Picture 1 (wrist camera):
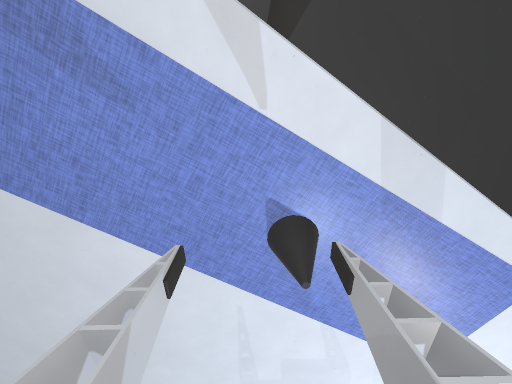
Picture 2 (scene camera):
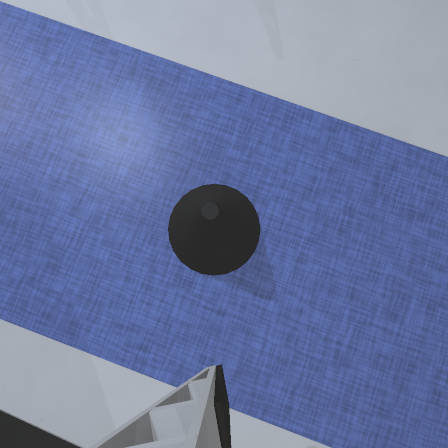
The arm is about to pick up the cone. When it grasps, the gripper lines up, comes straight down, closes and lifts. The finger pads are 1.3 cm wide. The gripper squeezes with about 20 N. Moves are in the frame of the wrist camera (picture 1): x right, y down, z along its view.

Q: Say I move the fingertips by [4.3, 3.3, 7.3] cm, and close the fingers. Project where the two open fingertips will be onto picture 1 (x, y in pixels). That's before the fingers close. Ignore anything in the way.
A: [253, 266] and [349, 264]

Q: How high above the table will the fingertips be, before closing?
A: 4.9 cm

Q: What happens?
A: It's held firmly, and lifts cleanly.

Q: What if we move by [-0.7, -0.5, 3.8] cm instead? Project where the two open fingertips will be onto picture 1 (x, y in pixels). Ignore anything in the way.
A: [191, 233] and [306, 230]

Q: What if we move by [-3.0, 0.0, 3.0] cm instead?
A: [158, 242] and [278, 239]
